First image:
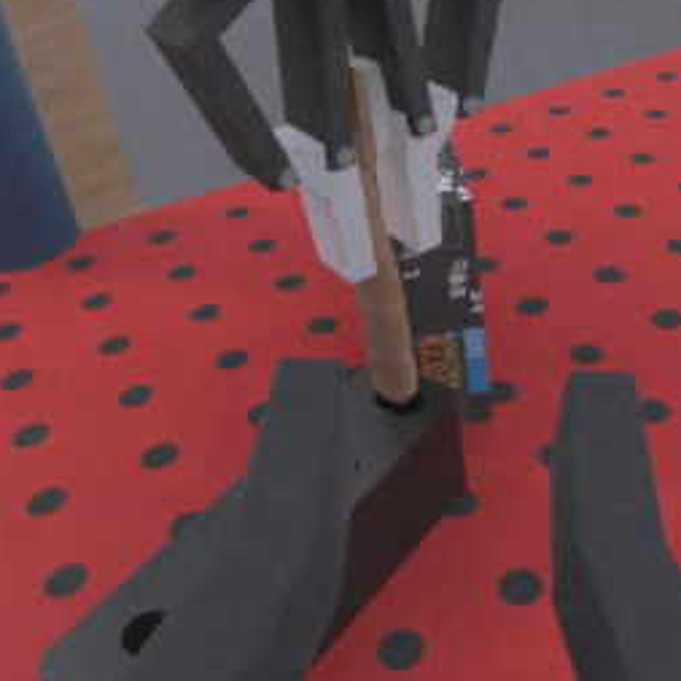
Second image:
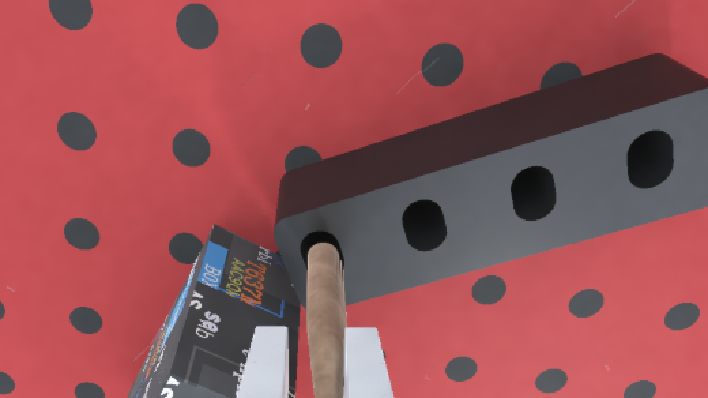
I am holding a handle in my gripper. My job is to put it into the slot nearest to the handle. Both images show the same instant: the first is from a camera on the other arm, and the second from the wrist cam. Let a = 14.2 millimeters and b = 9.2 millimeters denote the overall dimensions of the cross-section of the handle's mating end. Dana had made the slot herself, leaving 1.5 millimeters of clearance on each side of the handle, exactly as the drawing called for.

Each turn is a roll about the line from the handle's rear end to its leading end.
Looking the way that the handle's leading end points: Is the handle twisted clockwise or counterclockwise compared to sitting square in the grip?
Counterclockwise
